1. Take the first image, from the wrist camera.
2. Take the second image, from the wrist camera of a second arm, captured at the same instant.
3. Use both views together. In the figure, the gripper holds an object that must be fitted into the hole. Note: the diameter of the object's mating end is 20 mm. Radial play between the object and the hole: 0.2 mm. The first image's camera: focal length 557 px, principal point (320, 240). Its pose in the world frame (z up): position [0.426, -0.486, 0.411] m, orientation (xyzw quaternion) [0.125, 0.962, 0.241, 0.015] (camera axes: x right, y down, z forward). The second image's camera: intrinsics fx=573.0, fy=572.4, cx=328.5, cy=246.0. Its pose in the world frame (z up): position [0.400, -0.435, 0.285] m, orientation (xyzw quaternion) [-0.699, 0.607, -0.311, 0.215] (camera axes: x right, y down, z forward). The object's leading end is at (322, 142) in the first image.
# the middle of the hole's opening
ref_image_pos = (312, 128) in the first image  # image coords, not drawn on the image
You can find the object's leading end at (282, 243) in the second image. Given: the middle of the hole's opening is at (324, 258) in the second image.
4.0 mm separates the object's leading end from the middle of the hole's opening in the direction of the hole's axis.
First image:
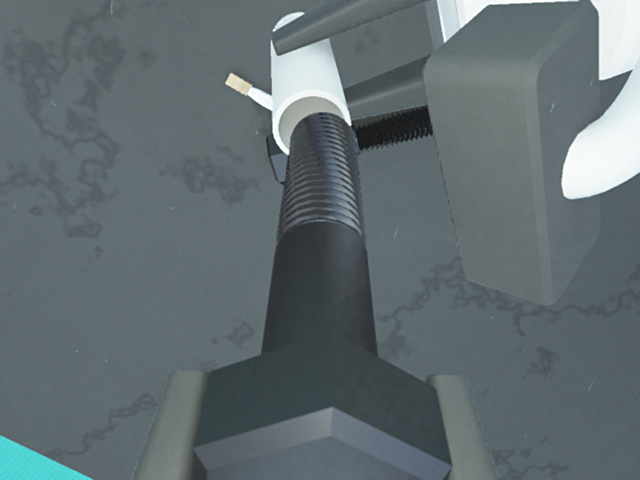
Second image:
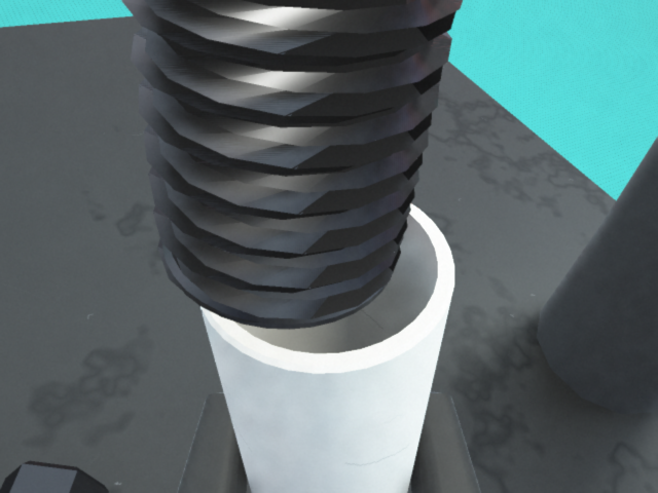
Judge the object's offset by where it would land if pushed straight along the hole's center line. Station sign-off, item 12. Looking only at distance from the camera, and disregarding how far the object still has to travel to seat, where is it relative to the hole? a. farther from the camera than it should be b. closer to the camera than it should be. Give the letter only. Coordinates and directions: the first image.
a

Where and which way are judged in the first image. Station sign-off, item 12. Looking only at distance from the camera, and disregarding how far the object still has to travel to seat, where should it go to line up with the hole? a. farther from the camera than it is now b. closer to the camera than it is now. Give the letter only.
b

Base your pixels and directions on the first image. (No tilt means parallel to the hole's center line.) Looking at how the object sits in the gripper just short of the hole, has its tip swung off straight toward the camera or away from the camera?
Its tip has swung 6° away from the camera.

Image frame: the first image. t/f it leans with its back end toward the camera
true

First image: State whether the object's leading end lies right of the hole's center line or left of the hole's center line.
right

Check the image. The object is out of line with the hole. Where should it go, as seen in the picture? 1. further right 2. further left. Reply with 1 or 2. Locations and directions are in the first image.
2

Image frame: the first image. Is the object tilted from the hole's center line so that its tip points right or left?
right
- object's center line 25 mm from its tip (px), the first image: (322, 180)
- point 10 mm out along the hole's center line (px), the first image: (314, 144)
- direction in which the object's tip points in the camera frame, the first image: [0.01, -0.55, 0.83]
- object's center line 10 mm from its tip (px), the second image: (287, 141)
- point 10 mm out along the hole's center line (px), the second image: (322, 171)
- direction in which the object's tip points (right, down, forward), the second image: [-0.10, 0.73, 0.67]
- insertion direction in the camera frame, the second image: [0.01, 0.70, 0.72]
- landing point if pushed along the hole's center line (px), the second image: (285, 275)
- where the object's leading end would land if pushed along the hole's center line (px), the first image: (321, 135)
